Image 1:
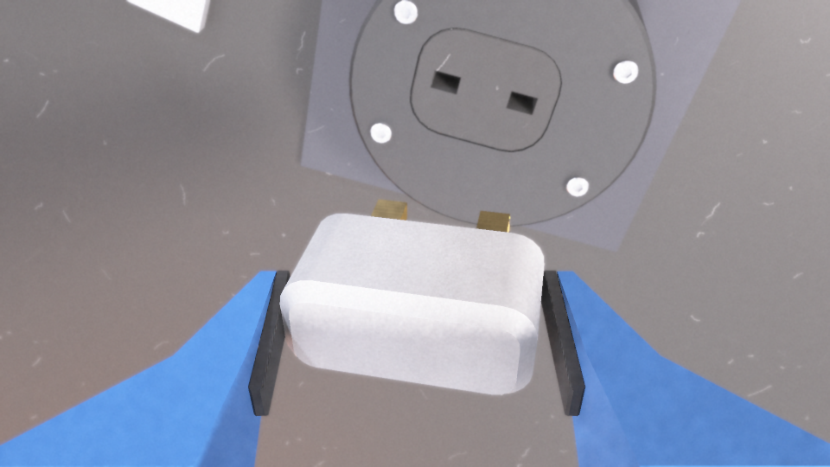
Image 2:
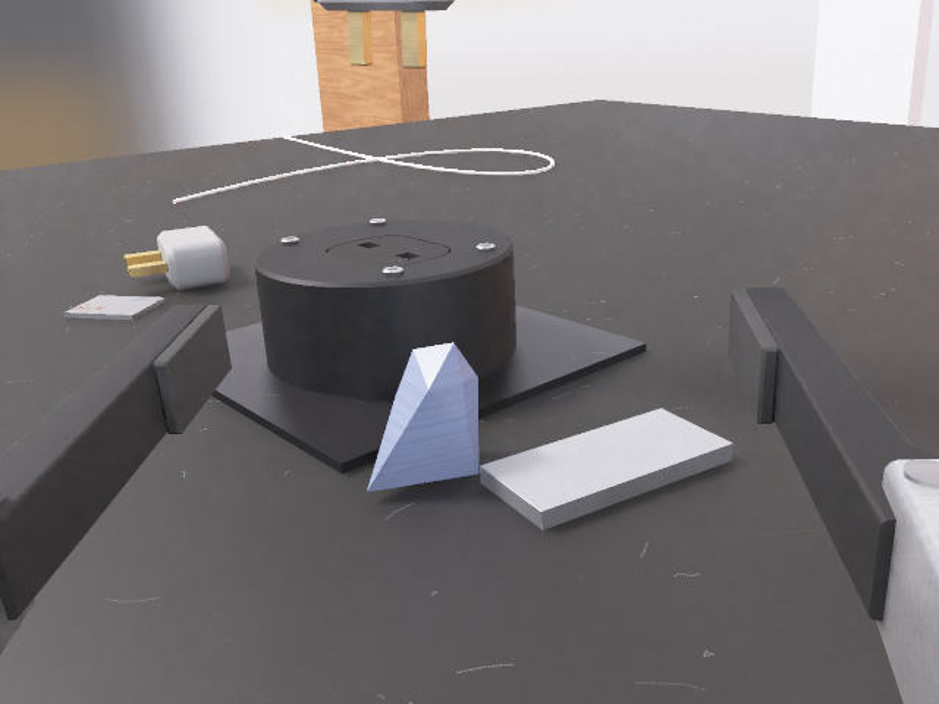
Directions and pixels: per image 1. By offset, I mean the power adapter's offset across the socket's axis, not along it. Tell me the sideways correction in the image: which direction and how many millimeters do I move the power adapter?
Right, 3 mm

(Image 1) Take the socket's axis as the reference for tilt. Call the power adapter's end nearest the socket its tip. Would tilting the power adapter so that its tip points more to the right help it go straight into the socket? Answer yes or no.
no

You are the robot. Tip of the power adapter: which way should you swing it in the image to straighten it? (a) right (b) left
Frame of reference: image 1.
b

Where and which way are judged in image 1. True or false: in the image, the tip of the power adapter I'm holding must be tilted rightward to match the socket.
False

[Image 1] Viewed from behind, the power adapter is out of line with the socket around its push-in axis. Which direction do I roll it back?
Clockwise

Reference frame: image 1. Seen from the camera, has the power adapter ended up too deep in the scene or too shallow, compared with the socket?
Too deep

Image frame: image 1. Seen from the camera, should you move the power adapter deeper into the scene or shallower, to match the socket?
Shallower

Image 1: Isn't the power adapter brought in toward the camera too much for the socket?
No
